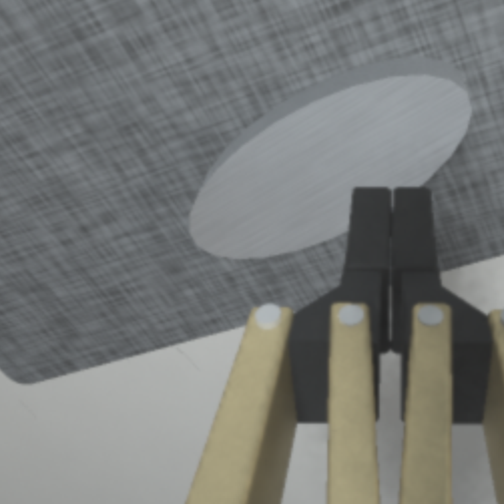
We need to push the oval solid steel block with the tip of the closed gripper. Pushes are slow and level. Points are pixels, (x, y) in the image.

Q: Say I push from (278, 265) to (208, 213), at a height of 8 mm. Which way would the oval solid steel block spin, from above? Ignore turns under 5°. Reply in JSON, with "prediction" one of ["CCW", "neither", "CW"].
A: {"prediction": "CW"}
